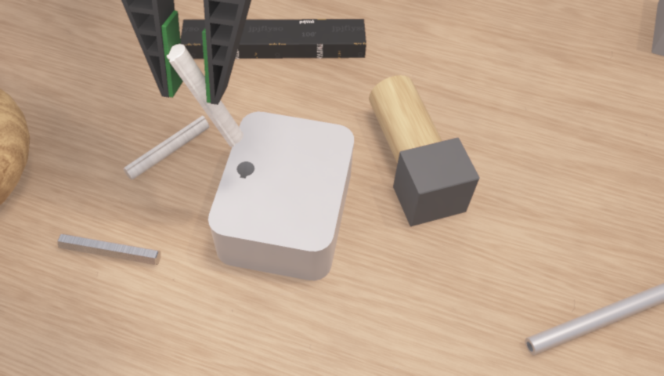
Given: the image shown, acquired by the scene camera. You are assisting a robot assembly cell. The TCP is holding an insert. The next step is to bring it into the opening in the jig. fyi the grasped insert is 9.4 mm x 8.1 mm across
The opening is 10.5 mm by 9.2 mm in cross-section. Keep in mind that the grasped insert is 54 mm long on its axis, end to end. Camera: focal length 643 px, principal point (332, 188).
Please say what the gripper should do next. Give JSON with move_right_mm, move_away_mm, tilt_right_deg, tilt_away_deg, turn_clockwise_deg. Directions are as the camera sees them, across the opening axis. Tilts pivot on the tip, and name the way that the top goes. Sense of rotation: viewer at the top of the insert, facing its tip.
{"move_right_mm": 2.6, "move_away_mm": 6.7, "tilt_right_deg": 19, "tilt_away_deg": -8, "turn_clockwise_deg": 1}
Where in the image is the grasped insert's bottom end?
(235, 137)
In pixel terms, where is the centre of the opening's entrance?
(245, 168)
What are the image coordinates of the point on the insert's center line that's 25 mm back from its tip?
(210, 101)
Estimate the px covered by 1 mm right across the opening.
2.0
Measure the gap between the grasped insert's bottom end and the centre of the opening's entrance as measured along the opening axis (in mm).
35
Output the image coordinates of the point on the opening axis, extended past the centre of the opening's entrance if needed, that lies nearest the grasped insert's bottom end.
(239, 125)
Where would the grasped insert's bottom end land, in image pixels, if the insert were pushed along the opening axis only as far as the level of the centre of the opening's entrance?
(242, 180)
